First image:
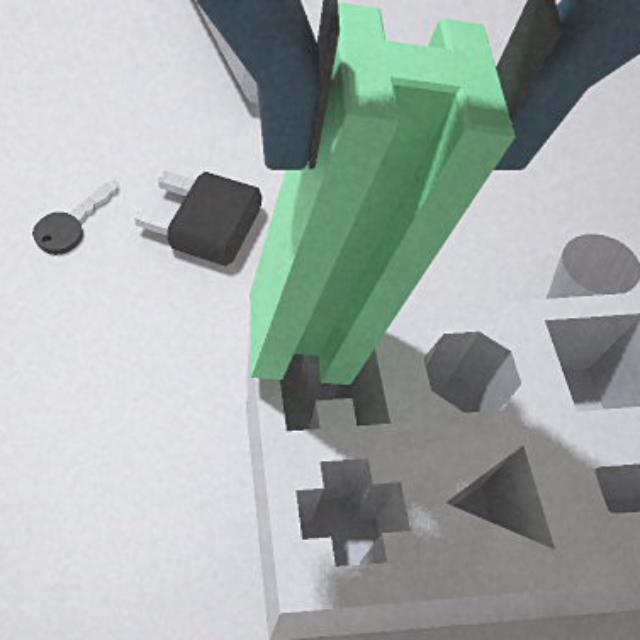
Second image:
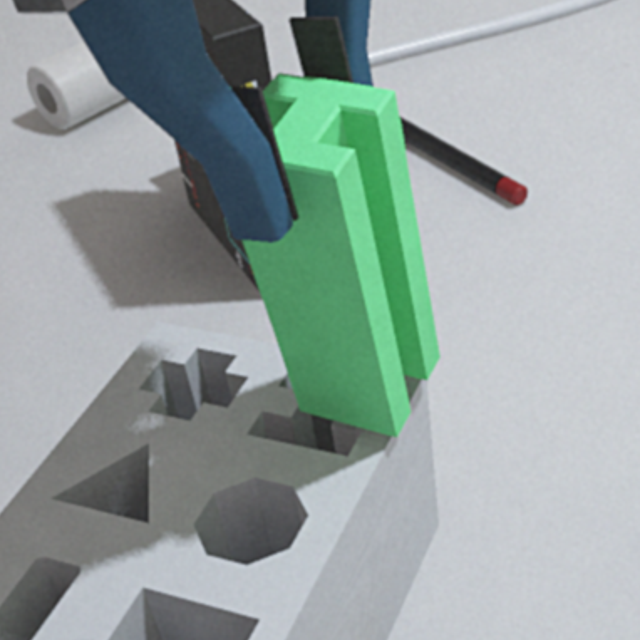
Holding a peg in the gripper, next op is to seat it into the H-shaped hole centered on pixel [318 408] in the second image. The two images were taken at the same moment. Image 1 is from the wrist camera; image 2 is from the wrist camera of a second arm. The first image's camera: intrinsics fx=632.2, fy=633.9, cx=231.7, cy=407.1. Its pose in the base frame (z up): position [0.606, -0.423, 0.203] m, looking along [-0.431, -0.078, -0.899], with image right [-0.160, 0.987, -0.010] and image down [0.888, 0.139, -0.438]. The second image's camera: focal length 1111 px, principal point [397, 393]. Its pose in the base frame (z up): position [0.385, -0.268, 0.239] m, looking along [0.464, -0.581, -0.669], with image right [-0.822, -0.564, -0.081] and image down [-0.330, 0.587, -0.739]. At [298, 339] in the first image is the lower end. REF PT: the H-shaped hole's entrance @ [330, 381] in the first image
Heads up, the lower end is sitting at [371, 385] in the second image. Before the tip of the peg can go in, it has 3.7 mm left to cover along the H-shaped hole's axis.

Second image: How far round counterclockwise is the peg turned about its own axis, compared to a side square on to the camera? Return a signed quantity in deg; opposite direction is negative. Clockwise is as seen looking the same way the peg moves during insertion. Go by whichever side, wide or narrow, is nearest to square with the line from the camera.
-36
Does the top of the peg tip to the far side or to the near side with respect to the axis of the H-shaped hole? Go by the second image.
Near side
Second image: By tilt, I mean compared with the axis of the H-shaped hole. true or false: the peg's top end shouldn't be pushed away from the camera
false
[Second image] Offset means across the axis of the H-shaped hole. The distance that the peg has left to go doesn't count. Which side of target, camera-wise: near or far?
Far.
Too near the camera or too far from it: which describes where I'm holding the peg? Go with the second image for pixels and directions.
Too far from it.
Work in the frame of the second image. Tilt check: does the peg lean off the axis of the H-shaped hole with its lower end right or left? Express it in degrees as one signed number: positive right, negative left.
+5
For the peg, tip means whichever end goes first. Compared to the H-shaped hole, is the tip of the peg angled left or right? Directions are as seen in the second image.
Right.
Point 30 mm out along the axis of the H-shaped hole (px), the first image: [348, 315]
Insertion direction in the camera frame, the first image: [0.01, 0.44, 0.90]
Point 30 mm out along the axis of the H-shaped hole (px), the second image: [301, 310]
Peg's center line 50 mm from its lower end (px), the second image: [332, 232]
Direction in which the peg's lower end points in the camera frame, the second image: [0.14, 0.63, 0.76]
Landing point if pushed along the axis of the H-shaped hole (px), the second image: [372, 396]
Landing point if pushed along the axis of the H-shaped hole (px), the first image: [297, 346]
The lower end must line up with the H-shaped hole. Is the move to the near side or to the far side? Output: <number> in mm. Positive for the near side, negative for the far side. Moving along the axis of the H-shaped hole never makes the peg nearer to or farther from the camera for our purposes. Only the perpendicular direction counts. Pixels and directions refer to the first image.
+8.3
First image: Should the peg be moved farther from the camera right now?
No
